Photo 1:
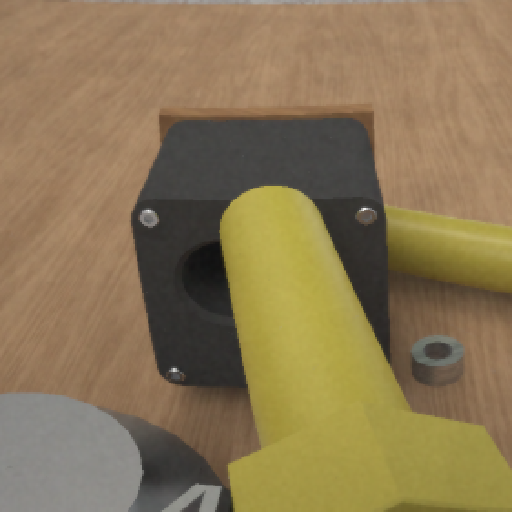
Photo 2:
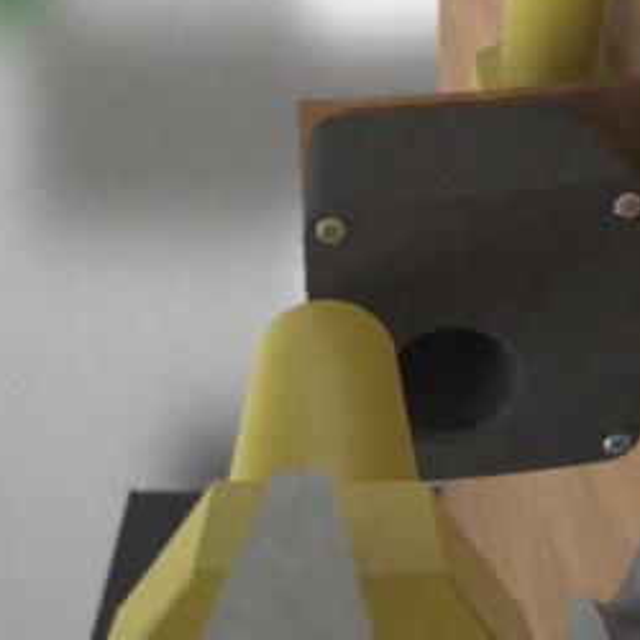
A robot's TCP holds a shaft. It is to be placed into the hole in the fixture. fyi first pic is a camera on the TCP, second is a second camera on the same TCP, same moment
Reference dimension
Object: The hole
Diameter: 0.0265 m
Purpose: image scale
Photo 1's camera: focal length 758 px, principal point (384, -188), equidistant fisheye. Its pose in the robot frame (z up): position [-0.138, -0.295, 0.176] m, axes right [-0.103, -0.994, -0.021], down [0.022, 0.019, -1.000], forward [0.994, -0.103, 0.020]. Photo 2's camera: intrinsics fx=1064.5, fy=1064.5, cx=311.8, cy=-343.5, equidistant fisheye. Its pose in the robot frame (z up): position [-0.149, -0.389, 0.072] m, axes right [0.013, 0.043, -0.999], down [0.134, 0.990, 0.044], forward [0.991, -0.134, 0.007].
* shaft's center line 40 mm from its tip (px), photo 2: (324, 442)

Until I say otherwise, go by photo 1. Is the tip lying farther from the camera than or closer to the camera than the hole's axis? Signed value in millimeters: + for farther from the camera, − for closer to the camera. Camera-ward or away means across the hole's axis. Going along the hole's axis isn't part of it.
-25.9
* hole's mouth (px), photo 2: (450, 386)
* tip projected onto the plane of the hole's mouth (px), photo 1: (271, 211)
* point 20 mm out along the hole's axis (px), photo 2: (462, 439)
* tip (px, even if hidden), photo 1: (270, 226)
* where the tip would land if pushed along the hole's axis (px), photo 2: (326, 339)
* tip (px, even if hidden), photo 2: (326, 358)
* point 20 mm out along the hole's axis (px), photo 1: (222, 326)

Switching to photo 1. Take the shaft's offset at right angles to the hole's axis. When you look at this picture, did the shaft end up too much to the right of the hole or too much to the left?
right

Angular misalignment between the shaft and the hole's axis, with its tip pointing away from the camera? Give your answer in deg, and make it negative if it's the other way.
1.6
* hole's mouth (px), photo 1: (228, 284)

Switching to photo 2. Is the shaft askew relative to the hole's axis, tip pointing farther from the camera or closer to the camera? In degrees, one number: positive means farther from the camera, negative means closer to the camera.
9.8

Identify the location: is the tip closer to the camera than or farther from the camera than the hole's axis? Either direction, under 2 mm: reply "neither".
closer
